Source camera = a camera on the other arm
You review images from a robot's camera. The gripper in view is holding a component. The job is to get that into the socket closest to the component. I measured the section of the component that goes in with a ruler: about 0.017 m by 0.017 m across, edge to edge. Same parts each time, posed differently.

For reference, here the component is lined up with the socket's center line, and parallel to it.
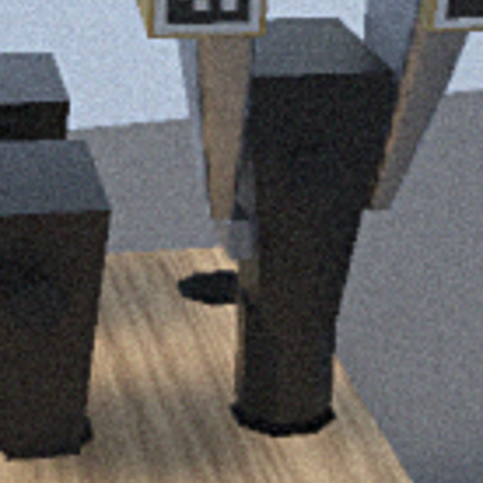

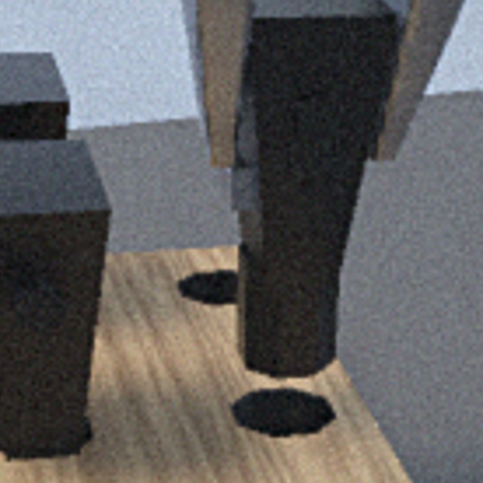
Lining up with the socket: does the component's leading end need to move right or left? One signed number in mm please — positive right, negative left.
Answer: -0.1
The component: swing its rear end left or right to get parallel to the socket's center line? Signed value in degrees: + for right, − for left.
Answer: 0
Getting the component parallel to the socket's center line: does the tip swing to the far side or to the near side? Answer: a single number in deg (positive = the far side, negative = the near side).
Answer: 0
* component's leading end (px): (285, 358)
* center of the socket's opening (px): (282, 411)
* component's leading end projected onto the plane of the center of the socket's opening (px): (283, 411)

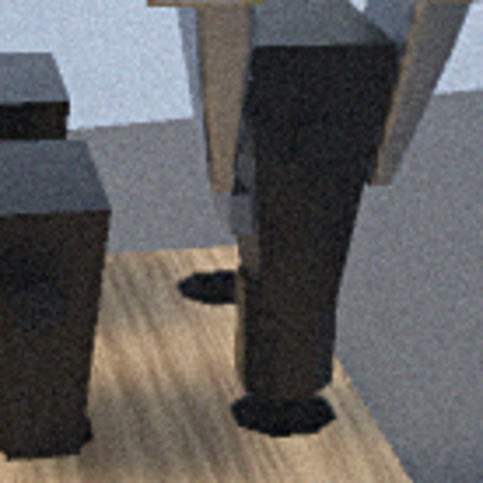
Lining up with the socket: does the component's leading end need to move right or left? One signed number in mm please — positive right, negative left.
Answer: 0.1
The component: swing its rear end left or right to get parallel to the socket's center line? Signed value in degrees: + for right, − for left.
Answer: 0
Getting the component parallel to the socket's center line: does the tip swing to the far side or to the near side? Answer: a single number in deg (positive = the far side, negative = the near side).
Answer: 0
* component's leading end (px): (283, 379)
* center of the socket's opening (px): (282, 411)
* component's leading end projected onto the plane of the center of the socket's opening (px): (282, 410)

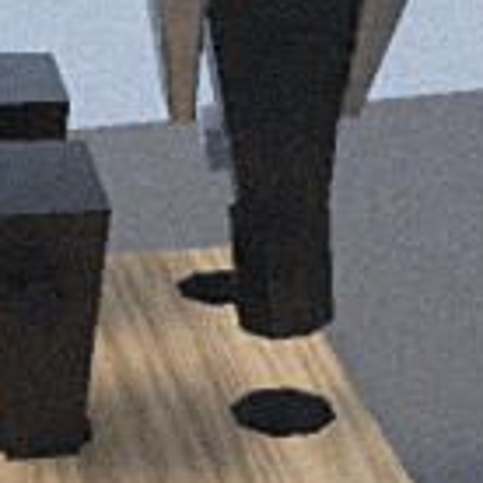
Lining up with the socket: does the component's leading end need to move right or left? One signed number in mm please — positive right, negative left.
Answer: 0.2
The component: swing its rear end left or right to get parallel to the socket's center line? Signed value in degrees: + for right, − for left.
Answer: 5
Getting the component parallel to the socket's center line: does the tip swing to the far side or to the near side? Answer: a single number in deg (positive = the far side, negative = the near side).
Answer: -1
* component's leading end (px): (284, 319)
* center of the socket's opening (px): (282, 411)
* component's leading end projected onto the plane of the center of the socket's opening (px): (281, 411)

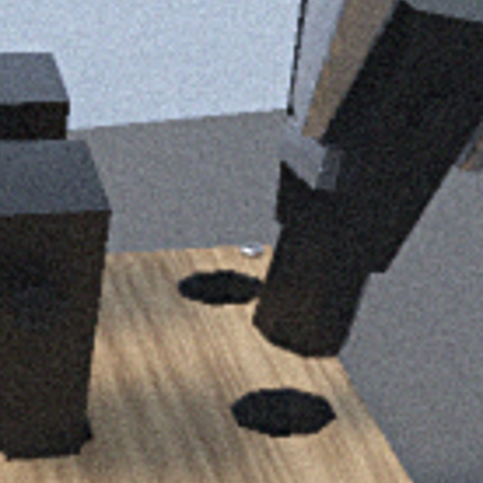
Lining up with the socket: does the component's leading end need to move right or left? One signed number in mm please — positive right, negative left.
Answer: -2.3
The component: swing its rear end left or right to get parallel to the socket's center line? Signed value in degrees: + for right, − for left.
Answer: -15
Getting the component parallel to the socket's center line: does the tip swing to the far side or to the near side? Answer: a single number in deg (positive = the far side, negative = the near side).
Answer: 0
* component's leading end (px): (297, 335)
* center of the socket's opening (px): (282, 411)
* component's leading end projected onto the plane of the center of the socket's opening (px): (294, 409)

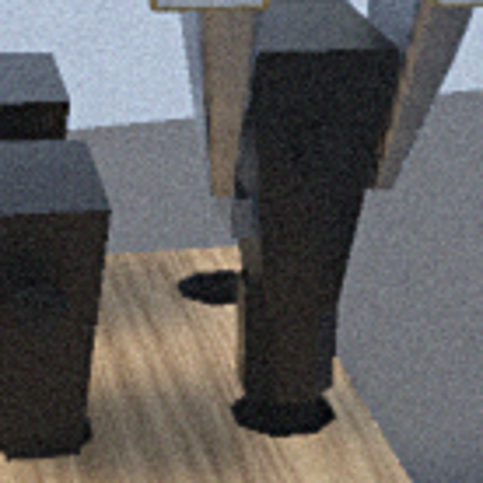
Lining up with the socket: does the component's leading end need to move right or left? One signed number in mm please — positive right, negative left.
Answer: 0.0
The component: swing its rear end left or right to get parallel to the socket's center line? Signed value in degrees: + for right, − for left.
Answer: 0
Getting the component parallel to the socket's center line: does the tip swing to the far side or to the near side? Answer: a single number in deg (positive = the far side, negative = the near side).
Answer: 0
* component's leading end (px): (284, 382)
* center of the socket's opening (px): (282, 411)
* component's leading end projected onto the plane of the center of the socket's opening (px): (283, 410)

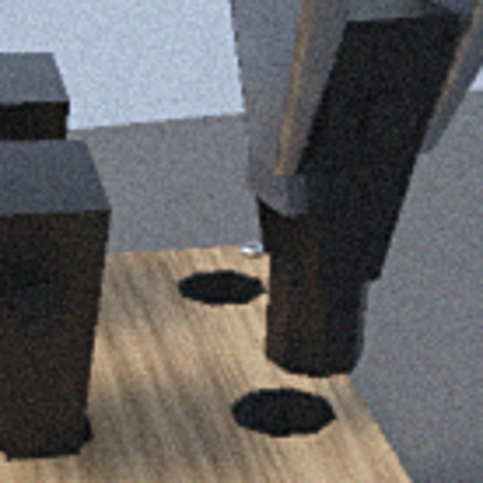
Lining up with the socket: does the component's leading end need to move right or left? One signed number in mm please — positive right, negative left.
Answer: -5.2
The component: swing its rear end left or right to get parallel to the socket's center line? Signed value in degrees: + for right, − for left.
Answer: -2
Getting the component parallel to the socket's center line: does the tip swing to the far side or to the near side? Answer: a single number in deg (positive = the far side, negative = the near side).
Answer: 0
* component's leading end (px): (313, 357)
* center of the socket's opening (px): (282, 411)
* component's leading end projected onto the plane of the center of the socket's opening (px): (310, 407)

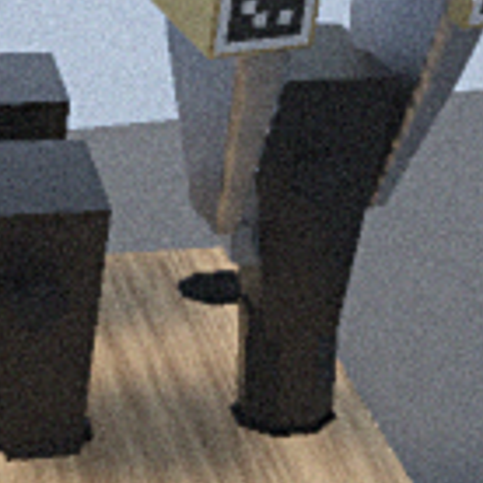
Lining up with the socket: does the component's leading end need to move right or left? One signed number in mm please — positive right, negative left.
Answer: -0.3
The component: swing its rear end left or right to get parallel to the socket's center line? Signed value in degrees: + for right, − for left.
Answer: 0
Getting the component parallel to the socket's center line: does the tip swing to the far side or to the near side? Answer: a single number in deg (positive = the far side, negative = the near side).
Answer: 0
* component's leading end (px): (284, 404)
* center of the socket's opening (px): (282, 411)
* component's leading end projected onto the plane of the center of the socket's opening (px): (284, 411)
